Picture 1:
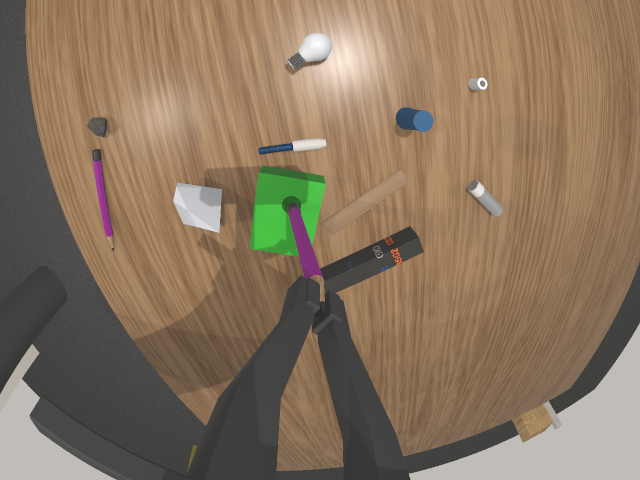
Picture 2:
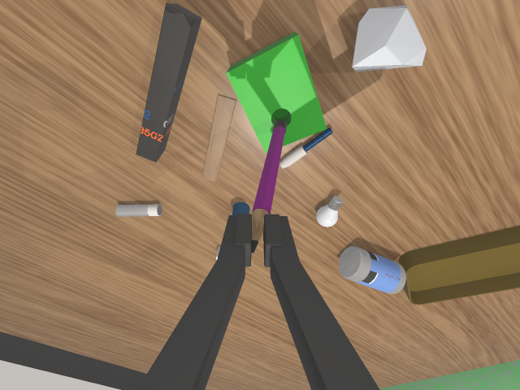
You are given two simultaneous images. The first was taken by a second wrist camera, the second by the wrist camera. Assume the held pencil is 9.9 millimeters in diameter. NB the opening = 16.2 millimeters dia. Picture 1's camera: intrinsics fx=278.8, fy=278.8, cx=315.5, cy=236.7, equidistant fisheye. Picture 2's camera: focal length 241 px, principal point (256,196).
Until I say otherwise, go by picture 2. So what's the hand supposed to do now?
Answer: Swing the held pencil's back end 8.5 degrees to the right and 2.1 degrees nearer to the camera, pivoting on its leading end. Then guide it straight in.
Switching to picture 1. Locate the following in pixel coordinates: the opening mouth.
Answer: (291,205)
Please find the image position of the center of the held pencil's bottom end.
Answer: (293,207)
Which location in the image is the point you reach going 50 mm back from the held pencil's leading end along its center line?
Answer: (301,236)
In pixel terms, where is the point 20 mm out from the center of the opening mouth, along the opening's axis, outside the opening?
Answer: (290,214)
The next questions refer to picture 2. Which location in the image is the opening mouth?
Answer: (281,118)
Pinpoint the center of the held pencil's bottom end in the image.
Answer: (280,124)
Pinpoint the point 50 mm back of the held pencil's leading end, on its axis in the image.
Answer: (273,159)
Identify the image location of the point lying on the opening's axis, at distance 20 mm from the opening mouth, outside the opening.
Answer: (282,128)
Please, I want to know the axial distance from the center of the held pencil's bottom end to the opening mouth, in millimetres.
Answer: 8.7 mm
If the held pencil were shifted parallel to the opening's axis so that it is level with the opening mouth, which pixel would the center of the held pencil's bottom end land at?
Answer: (280,120)
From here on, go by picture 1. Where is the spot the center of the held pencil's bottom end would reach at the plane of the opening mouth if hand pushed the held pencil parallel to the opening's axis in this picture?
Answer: (293,204)
